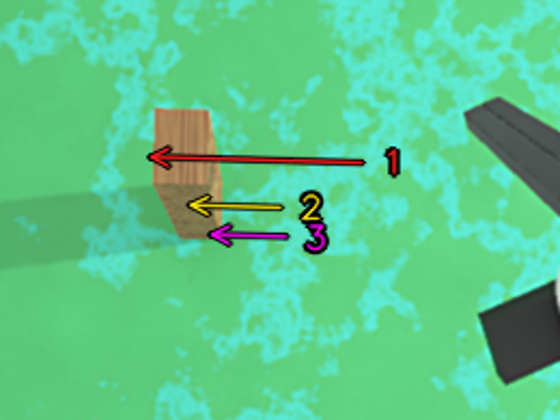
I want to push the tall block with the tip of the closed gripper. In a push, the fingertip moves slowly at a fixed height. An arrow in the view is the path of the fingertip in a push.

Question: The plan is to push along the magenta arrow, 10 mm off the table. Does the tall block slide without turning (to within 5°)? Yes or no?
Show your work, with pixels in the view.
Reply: The push goes from [286, 236] to [212, 234].
In the view, it goes mostly left.
The center of mass is at [192, 182]. Projected to the push's height, it's at [199, 206].
The push's line passes below the center of mass.
Pushing left, below the center of mass, turns it clockwise.
Answer: No
